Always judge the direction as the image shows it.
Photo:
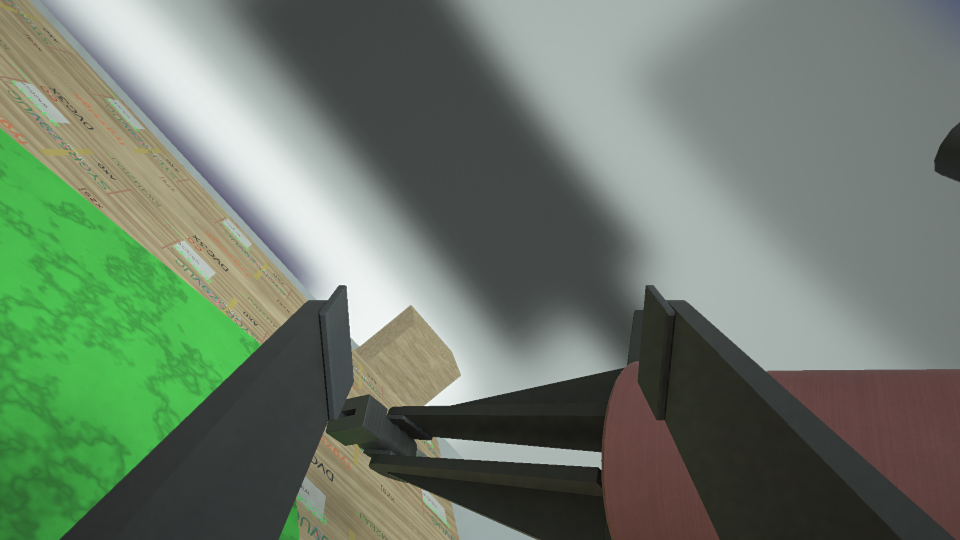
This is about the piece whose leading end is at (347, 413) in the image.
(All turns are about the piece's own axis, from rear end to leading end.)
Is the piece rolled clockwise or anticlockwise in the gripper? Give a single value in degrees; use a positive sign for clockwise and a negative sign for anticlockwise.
-13
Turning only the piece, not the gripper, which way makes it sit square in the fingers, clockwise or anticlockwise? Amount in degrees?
clockwise, 13°
